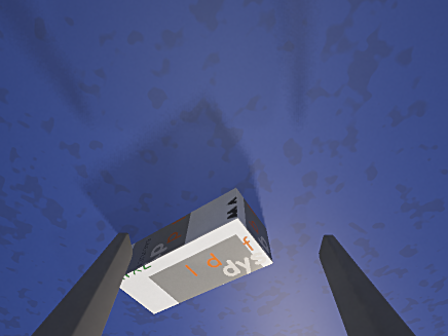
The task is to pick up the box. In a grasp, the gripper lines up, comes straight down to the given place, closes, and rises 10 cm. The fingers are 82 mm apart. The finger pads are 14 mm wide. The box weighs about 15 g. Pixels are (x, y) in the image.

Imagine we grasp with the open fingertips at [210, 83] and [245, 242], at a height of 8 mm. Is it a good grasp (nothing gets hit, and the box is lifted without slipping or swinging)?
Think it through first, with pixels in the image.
Way in: a finger hits the box at [236, 269].
Answer: No.
